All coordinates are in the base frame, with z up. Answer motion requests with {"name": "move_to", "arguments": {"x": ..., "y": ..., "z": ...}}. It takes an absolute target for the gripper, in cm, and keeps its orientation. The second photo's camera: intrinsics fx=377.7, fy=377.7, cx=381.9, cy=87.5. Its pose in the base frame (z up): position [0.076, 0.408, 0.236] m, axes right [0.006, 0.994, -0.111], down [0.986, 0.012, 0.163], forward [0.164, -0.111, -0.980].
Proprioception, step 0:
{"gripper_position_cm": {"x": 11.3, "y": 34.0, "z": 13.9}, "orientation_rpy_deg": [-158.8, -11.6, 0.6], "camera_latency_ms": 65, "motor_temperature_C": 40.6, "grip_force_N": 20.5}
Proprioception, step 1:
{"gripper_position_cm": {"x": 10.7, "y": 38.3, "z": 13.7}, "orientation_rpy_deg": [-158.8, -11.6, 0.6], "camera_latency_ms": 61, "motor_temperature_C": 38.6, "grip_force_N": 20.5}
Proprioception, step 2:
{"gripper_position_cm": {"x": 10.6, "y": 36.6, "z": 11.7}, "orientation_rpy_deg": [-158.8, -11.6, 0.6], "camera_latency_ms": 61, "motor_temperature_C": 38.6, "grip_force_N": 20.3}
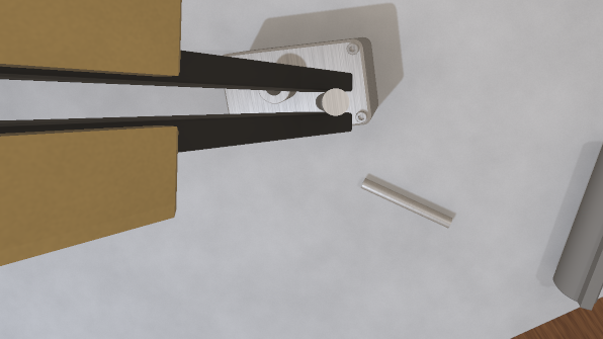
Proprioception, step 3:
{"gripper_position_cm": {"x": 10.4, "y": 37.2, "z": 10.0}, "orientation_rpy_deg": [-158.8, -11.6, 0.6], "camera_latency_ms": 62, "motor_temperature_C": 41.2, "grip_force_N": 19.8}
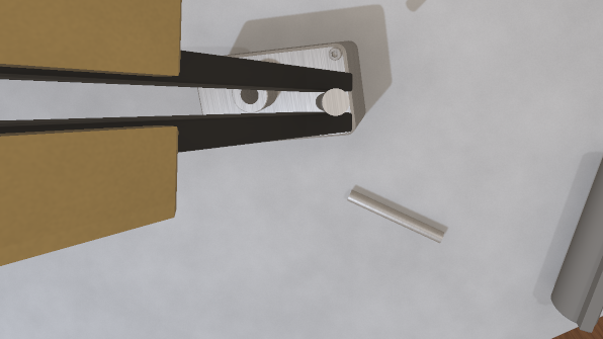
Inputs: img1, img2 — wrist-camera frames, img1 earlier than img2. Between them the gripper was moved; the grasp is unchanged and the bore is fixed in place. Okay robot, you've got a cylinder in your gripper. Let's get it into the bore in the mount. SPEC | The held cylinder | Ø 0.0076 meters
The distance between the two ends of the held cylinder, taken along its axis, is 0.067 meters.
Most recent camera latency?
62 ms
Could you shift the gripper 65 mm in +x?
{"name": "move_to", "arguments": {"x": 16.9, "y": 37.2, "z": 10.0}}
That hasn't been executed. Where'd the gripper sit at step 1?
{"x": 10.7, "y": 38.3, "z": 13.7}
